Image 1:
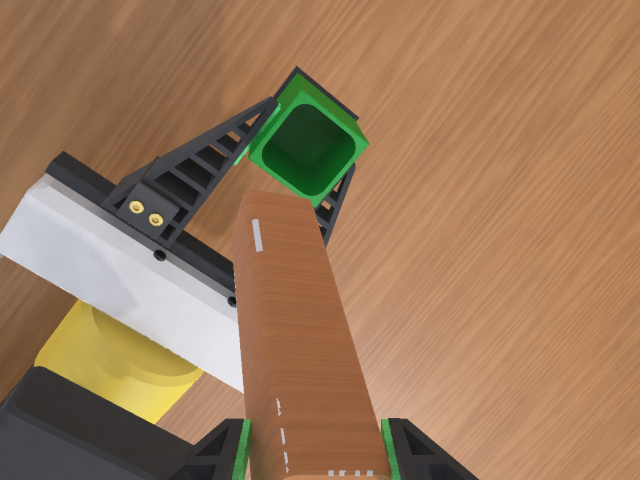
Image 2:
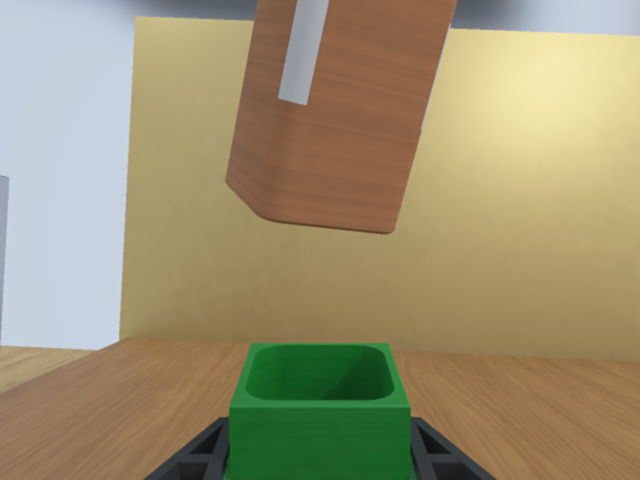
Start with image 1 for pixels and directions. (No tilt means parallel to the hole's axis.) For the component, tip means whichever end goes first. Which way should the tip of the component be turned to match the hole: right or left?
Right

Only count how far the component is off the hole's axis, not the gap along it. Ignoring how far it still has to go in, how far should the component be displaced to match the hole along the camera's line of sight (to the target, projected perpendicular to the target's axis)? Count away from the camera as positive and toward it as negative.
-12 mm

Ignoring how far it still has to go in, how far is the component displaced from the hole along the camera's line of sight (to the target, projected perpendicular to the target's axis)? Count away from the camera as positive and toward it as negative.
+12 mm

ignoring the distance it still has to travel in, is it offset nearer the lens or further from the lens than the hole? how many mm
further from the lens, 12 mm

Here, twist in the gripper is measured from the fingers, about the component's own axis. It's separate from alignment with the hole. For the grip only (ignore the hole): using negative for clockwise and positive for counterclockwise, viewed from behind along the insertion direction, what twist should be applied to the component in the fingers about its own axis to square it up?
16°

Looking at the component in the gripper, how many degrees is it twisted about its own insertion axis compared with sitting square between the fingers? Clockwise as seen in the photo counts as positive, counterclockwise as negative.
16°

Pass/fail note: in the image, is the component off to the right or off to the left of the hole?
Off to the left

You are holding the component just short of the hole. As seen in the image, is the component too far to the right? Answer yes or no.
No

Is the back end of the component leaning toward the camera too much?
No

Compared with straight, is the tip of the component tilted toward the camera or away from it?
The tip is tilted 13° toward the camera.

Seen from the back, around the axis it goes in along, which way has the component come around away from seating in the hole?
Counterclockwise

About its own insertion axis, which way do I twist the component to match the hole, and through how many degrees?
Clockwise, through 24 degrees.

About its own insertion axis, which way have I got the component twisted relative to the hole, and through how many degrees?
Counterclockwise, through 24 degrees.
